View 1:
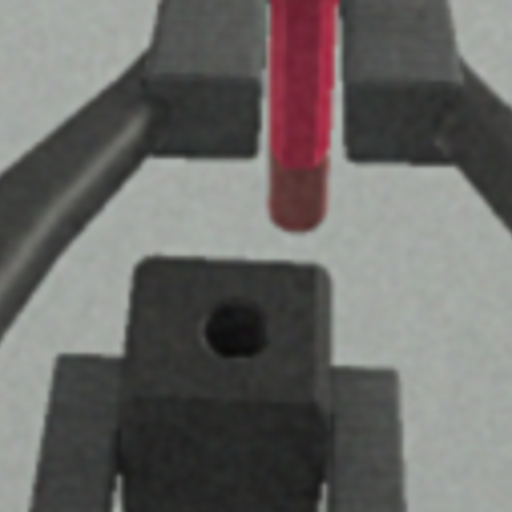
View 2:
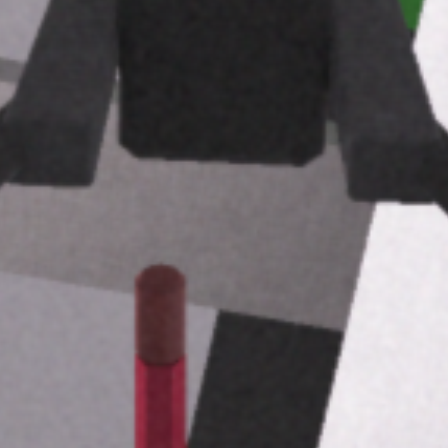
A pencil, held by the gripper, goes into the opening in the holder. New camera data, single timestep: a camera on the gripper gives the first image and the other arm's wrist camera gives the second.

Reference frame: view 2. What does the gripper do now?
Shift the pencil 7.1 mm to the right and 1.4 mm nearer to the camera. Then slide it straight in.
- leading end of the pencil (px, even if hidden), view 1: x=297, y=213
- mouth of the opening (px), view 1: x=235, y=329
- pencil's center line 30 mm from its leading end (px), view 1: x=302, y=48
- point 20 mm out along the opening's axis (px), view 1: x=240, y=235
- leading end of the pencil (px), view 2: x=160, y=274
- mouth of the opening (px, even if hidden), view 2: x=214, y=130
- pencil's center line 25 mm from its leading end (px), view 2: x=160, y=426
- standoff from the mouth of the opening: 23.4 mm
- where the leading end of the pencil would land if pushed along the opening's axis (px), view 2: x=165, y=124
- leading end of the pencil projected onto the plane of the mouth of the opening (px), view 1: x=288, y=323
